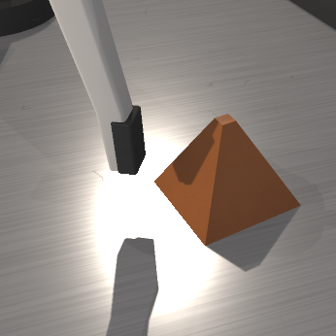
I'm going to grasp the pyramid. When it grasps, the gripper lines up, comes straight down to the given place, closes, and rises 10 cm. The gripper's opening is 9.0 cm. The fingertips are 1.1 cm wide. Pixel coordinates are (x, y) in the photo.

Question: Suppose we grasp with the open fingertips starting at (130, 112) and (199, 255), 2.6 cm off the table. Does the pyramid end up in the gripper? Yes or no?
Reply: No
